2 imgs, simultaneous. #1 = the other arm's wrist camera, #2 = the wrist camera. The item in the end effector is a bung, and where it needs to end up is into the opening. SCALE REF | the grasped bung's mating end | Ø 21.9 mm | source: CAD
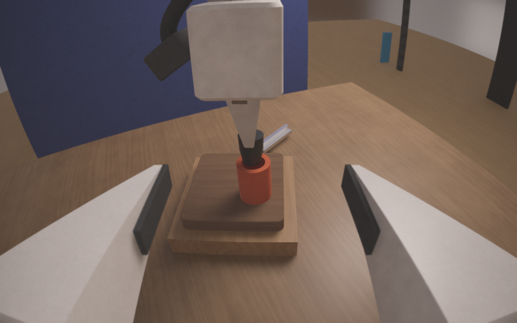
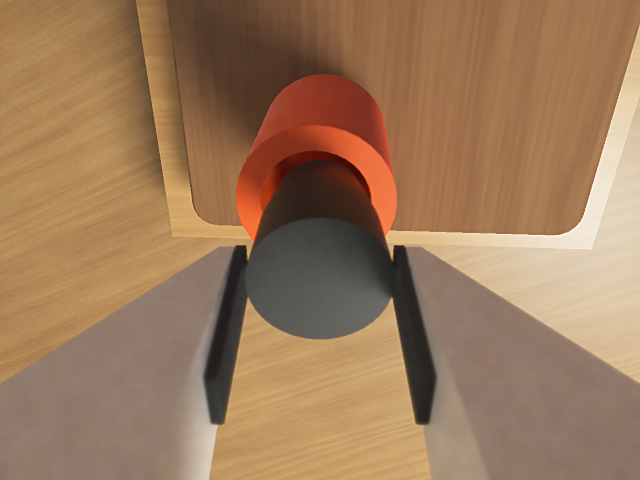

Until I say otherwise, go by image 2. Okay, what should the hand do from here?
Swing the bung's rear end 3 degrees to the left, pivoting on its leading end. Shift the bung 1 mm to the left and 1 mm further from the camera. Then guide it straight in.
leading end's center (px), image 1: (251, 161)
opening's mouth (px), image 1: (253, 162)
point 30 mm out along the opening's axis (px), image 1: (251, 134)
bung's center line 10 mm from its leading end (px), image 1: (251, 152)
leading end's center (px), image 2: (320, 199)
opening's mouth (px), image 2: (315, 203)
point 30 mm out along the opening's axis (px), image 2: (304, 291)
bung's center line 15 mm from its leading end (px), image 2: (320, 238)
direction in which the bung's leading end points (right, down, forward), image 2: [0.00, -0.53, 0.85]
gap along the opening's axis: 1 mm
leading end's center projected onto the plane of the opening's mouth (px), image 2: (320, 197)
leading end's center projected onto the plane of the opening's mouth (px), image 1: (251, 161)
